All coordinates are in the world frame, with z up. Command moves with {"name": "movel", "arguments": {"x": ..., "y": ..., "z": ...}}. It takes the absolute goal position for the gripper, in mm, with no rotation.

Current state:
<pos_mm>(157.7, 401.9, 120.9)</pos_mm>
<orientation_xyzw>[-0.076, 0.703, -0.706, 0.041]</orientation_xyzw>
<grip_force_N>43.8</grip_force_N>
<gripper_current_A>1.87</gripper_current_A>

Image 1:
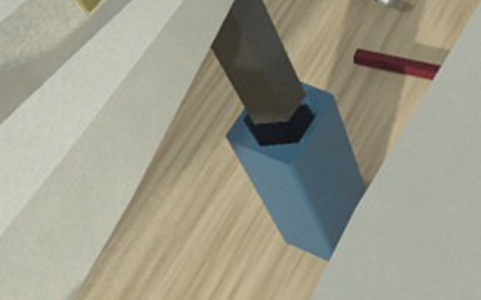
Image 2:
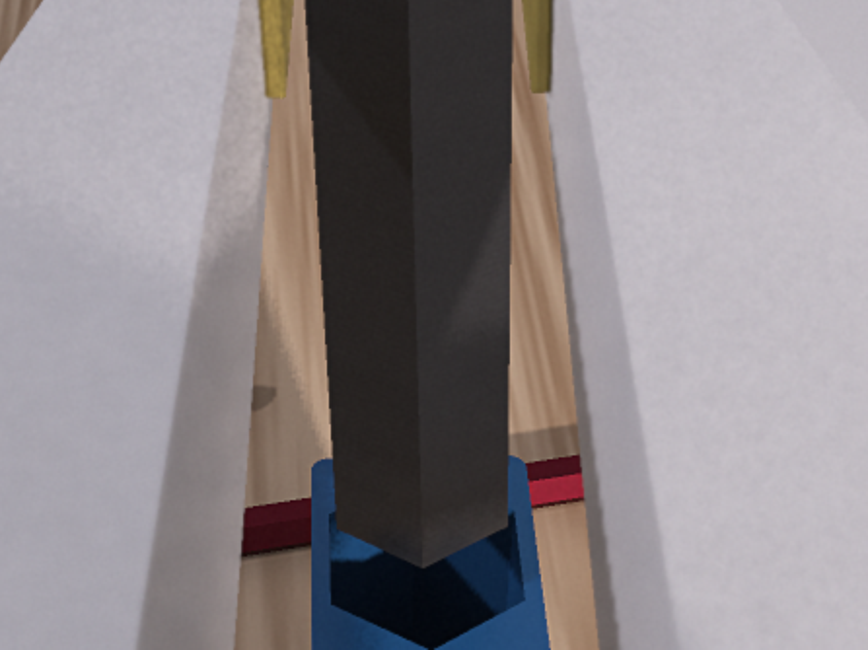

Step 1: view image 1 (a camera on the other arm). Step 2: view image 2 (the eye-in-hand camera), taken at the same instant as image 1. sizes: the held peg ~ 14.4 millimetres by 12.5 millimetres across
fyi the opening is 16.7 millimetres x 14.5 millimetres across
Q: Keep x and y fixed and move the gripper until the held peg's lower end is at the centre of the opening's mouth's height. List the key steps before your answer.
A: Now at (157.7, 401.9, 120.9)
Move by (0.0, 0.0, -6.7)
x: 157.7 + 0.0 = 157.7
y: 401.9 + 0.0 = 401.9
z: 120.9 - 6.7 = 114.2
Final answer: {"name": "movel", "arguments": {"x": 157.7, "y": 401.9, "z": 114.2}}
